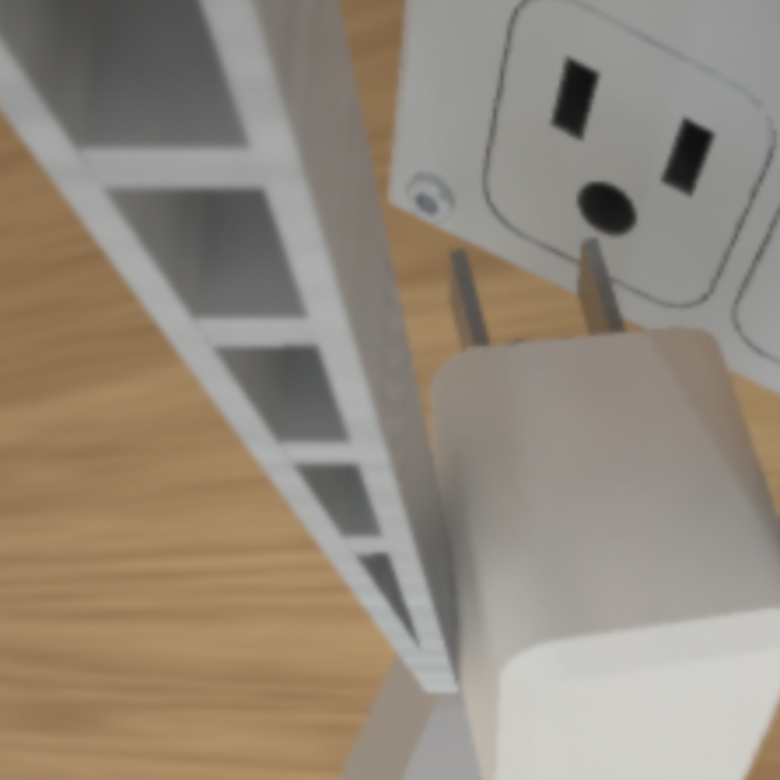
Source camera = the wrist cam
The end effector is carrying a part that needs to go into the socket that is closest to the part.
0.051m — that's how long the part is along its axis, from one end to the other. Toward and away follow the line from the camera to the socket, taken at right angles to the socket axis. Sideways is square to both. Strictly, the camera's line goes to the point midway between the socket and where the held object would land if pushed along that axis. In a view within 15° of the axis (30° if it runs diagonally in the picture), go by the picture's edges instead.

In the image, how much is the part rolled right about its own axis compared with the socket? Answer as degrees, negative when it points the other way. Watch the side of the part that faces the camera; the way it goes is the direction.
-8
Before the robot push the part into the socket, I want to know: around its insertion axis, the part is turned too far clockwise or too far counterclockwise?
Too far counterclockwise
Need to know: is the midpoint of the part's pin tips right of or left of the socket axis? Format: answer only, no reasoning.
Left
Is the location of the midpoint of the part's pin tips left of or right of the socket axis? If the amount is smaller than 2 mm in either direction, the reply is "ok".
Left
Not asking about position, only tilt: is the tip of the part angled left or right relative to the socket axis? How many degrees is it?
30° left
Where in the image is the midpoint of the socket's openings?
(619, 167)
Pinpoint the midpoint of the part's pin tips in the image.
(519, 309)
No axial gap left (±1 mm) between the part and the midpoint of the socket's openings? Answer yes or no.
No
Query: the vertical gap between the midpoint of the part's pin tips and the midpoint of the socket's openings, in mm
22
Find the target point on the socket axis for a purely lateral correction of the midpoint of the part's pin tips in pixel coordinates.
(547, 325)
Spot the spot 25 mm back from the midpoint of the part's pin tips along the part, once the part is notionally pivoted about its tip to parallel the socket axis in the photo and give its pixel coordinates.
(427, 507)
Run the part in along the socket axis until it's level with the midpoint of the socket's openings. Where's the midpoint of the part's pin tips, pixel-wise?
(593, 152)
